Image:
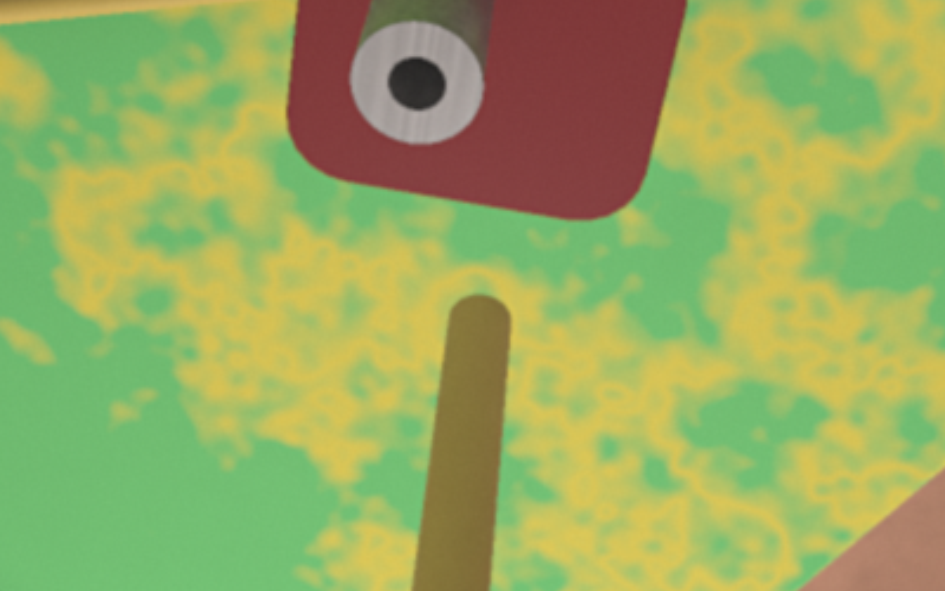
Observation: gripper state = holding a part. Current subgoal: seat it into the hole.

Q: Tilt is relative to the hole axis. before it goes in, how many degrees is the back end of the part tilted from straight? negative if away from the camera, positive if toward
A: -2°

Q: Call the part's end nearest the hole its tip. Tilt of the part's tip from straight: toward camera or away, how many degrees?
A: Toward, 2°

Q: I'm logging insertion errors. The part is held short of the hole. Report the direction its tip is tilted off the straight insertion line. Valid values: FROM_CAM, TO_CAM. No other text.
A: TO_CAM

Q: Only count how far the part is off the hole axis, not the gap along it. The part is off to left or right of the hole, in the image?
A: Right

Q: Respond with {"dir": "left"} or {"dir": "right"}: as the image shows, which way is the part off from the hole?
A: {"dir": "right"}

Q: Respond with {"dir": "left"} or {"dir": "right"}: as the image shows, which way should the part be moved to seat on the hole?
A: {"dir": "left"}

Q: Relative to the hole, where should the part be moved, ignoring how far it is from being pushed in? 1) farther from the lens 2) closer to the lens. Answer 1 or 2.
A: 2

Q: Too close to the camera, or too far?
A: Too far.
